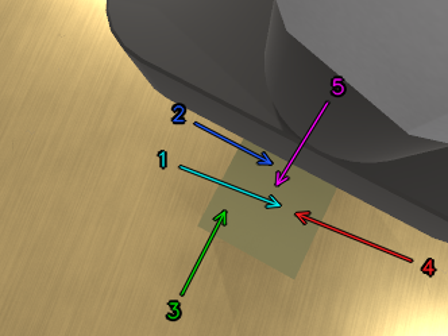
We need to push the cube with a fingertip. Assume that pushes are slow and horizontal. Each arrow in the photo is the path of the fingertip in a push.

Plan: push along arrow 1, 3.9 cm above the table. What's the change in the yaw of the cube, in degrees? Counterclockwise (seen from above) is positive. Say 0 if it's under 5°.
0
